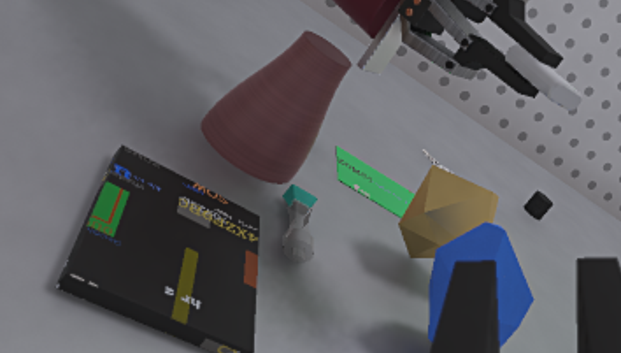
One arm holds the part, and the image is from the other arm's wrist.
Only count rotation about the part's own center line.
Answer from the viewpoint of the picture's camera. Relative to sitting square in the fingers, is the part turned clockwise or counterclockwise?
clockwise
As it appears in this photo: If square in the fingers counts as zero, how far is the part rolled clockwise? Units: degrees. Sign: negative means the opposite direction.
+6
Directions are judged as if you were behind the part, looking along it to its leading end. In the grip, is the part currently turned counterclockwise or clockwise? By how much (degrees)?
counterclockwise, 6°
